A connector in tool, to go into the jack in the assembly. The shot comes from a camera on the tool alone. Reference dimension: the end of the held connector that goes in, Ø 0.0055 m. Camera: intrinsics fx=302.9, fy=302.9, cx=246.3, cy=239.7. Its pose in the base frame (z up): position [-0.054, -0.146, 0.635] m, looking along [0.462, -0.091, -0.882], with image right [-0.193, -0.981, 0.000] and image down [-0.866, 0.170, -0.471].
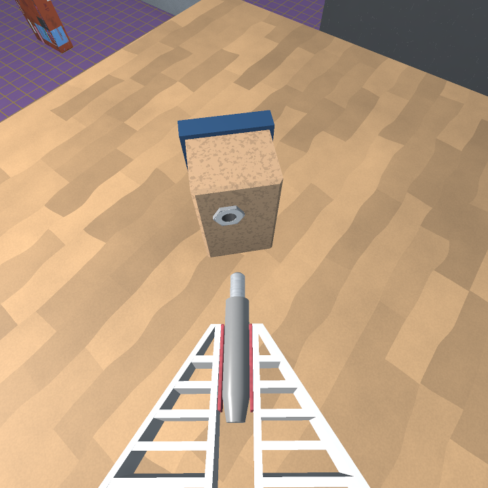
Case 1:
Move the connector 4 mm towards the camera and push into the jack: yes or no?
No. Tilt the connector's tail end 9° right and 7° away from the camera, pivoting on its tip. Then make that move, and slide it straight in.
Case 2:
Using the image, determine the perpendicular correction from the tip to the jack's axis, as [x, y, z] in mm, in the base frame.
[0.0, -0.2, 4.0]
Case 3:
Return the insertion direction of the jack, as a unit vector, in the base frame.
[1.00, -0.03, 0.00]
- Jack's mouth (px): x=229, y=217
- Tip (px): x=237, y=274
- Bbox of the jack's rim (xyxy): [221, 213, 236, 221]
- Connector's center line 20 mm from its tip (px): x=237, y=325
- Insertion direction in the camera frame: [-0.17, -0.87, 0.46]
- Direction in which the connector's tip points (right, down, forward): [0.00, -0.82, 0.57]
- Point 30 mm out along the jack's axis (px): x=240, y=286
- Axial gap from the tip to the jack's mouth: 24 mm
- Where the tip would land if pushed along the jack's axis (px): x=229, y=222
